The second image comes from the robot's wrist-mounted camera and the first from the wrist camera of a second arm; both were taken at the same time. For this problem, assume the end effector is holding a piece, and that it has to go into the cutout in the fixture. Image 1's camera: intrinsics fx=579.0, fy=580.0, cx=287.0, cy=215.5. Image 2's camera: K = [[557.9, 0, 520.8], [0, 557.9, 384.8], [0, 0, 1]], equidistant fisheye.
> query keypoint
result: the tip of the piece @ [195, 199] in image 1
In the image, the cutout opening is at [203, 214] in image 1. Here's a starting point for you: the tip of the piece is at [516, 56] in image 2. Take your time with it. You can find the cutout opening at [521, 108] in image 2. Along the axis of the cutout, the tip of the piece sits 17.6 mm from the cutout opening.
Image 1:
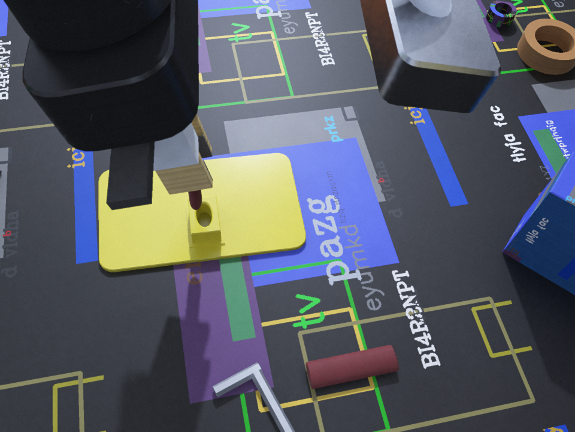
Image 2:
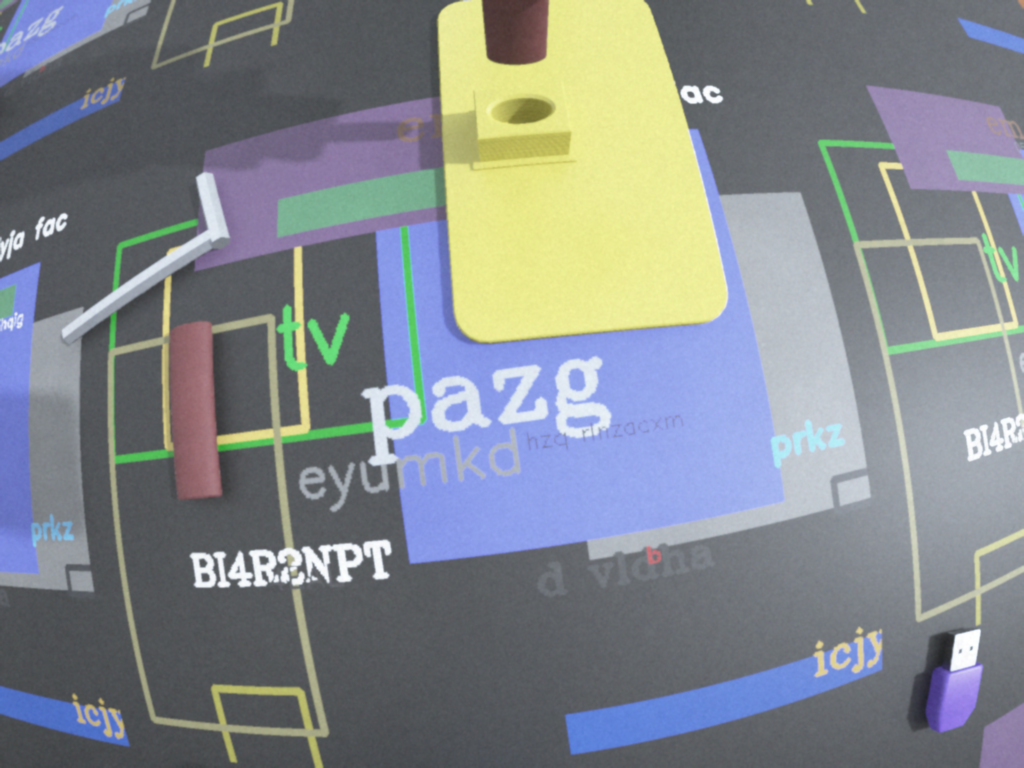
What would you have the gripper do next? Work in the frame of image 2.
Twist the piece 5° counterclockwise, as seen from its back end. Move the piece 1.0 mm right and 3.5 mm toward the camera. Then push it straight in.
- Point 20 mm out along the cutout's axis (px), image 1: [201, 195]
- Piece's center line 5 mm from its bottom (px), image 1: [195, 194]
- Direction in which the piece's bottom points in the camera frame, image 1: [-0.06, 0.53, 0.85]
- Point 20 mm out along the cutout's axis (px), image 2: [520, 59]
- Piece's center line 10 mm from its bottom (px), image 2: [516, 28]
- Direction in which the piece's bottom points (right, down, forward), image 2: [0.01, 0.17, 0.99]
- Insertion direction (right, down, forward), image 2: [0.01, 0.17, 0.99]
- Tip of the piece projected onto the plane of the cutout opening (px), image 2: [517, 99]
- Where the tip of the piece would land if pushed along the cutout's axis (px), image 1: [197, 215]
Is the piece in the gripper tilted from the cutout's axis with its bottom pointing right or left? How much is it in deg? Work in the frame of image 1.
0°
